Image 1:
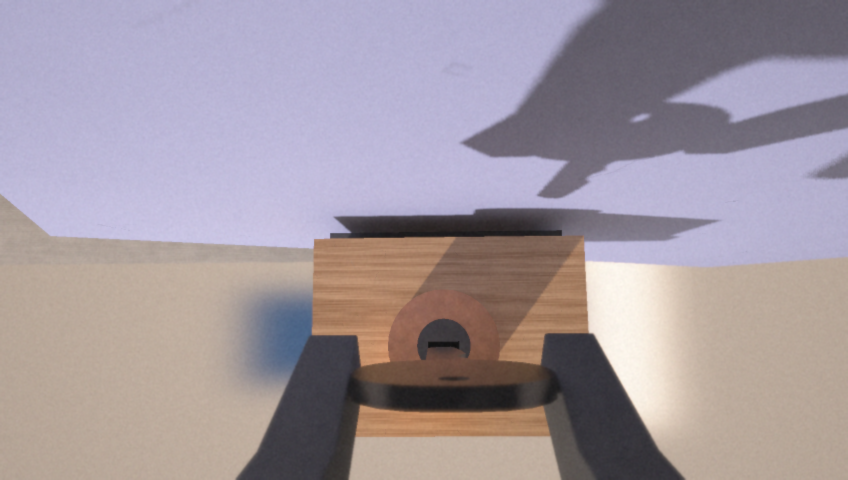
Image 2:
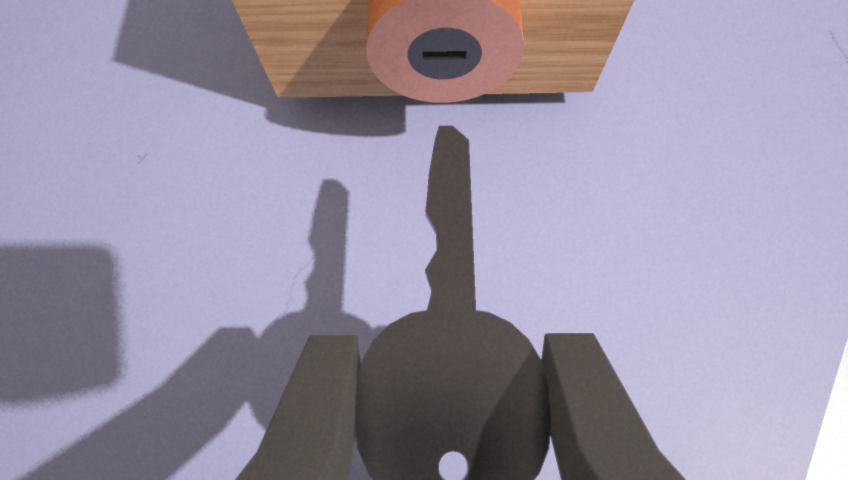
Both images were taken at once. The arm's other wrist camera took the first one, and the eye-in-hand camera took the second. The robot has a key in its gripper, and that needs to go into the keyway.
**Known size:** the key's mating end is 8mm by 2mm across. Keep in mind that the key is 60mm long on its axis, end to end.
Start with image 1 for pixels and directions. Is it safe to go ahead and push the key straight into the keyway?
Yes. It's lined up and straight, so guide it straight in.
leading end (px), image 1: [445, 351]
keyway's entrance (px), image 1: [443, 345]
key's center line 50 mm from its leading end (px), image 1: [452, 385]
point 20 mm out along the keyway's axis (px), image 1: [445, 352]
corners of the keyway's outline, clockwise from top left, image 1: [428, 341], [459, 341], [459, 349], [428, 350]
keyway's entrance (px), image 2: [444, 55]
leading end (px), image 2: [445, 128]
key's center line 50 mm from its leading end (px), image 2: [452, 431]
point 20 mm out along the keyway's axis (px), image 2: [446, 148]
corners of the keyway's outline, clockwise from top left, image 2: [422, 51], [466, 50], [466, 58], [422, 59]
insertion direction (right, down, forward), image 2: [0.00, -0.93, 0.36]
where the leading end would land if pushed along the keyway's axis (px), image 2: [443, 55]
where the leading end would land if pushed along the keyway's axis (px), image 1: [444, 345]
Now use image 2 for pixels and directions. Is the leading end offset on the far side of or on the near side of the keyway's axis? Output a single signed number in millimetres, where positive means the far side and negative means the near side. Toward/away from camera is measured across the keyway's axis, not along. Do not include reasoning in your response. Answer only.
0.0
